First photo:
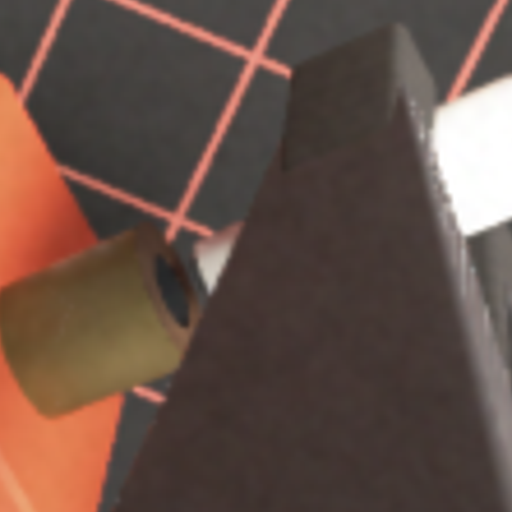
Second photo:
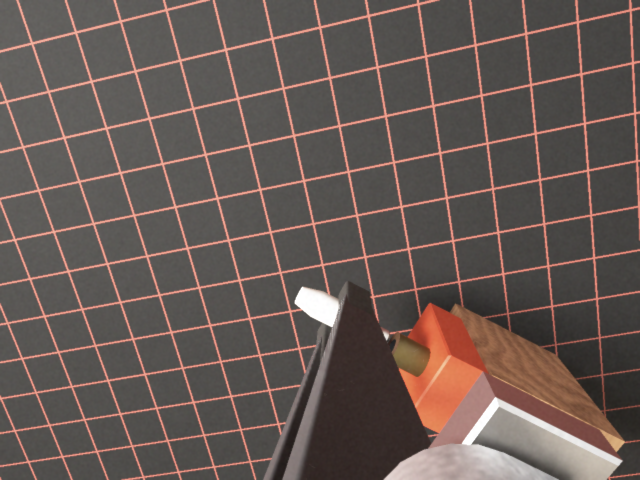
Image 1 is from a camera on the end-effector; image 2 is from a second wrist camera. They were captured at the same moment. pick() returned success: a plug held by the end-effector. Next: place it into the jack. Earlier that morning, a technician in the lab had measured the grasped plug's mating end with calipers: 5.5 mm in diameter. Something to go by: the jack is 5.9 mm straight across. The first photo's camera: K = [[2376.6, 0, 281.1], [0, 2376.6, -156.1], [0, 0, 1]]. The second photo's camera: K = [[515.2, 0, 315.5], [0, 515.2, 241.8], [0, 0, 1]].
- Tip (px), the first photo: (203, 278)
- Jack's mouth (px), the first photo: (171, 291)
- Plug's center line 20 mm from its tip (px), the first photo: (443, 174)
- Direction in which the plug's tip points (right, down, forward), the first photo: [-0.89, 0.41, 0.17]
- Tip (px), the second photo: (387, 339)
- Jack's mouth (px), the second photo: (391, 347)
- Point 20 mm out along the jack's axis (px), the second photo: (339, 321)
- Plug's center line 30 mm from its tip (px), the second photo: (310, 300)
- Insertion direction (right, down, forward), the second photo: [0.89, 0.45, 0.08]
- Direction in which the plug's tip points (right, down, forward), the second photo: [0.89, 0.45, 0.08]
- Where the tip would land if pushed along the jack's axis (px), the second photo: (392, 341)
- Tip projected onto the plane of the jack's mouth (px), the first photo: (180, 288)
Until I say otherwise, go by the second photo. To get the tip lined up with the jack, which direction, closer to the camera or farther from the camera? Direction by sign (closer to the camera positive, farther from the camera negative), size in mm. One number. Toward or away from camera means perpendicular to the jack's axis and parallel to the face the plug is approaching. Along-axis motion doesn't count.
1.8
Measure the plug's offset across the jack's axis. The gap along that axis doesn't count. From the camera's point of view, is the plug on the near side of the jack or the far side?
The far side.
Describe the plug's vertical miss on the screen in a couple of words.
Too far up
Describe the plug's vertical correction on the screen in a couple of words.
Move it down
